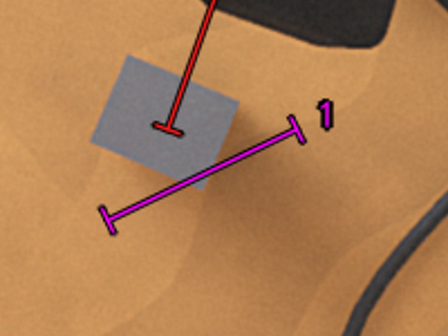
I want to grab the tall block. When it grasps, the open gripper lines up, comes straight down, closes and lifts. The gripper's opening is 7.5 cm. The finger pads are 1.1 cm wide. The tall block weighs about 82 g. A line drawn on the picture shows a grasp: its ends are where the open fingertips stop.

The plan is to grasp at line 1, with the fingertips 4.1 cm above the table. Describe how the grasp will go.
It slips out as the fingers close.
